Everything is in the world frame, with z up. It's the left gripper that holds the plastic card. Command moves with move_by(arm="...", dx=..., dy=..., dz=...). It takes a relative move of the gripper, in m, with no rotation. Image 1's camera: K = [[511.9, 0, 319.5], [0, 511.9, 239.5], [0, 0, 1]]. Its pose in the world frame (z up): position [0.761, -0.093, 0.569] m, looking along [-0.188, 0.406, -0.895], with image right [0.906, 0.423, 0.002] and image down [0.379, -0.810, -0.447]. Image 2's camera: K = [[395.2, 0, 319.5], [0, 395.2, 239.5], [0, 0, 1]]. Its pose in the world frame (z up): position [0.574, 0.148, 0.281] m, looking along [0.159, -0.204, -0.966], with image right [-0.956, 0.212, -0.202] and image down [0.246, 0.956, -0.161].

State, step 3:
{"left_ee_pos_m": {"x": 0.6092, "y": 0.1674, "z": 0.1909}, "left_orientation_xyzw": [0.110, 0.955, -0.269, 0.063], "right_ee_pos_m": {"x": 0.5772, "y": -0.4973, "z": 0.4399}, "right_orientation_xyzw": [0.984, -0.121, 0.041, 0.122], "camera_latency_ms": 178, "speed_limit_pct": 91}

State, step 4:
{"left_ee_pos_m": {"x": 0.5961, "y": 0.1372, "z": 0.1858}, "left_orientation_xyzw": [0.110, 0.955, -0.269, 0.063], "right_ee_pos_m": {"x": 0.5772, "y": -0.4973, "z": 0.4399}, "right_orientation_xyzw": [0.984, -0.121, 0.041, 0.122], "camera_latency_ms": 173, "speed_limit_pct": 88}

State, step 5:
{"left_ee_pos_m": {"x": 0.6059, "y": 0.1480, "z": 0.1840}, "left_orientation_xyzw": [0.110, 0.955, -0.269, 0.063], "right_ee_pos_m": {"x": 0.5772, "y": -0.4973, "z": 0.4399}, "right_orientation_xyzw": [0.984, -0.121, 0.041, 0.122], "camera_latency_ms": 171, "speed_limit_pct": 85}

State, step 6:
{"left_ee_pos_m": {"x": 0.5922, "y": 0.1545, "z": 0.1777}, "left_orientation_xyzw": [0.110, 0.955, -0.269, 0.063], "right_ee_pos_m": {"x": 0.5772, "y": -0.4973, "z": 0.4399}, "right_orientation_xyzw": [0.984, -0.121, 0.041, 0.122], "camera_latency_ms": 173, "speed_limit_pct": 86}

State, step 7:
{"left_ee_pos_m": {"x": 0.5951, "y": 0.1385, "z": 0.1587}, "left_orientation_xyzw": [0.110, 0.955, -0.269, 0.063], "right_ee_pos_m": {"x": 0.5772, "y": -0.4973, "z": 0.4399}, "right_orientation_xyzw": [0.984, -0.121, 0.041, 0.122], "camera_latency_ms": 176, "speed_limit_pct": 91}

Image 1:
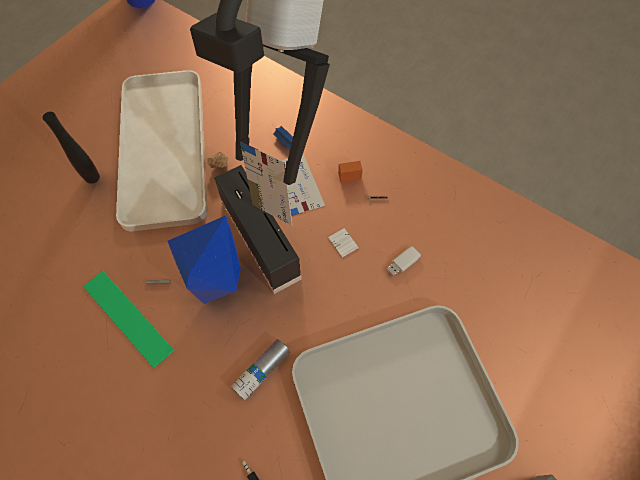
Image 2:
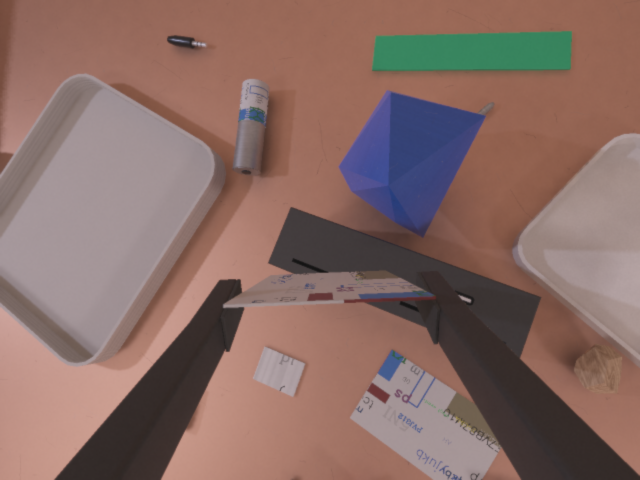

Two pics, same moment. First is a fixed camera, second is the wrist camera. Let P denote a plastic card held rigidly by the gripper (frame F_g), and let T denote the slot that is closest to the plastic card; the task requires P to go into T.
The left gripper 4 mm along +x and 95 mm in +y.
move_by(arm="left", dx=0.0040, dy=0.0950, dz=0.0000)
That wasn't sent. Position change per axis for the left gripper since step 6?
{"x": 0.0029, "y": -0.0160, "z": -0.0190}
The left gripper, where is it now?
{"x": 0.5951, "y": 0.1385, "z": 0.1587}
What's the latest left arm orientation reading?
[0.110, 0.955, -0.269, 0.063]
